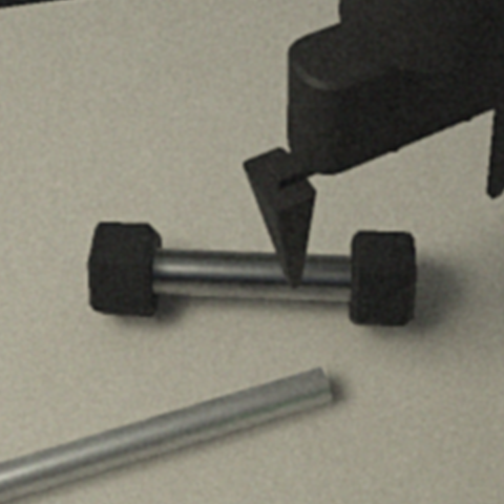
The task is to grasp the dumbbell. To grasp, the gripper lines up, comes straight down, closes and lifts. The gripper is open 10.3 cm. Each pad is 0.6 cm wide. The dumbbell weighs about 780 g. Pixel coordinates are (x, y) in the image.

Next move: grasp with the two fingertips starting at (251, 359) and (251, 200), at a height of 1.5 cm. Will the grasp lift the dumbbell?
Yes.
